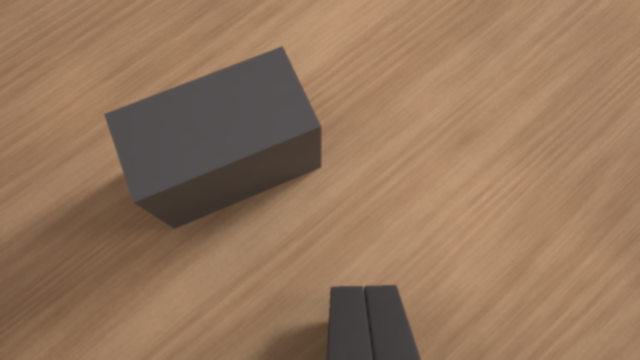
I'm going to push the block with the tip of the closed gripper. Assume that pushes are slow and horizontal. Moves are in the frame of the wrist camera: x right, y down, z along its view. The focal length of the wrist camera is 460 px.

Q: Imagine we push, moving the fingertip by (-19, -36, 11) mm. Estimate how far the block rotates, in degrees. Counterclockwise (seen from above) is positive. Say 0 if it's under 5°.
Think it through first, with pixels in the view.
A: The push goes from (363, 300) to (286, 150).
In the view, it goes mostly up.
The center of mass is at (224, 143). Projected to the push's height, it's at (231, 156).
The push's line passes right of the center of mass.
Pushing up, right of the center of mass, turns it counterclockwise.
Answer: 23

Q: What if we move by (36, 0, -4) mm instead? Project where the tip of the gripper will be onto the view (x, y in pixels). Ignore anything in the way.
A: (523, 305)
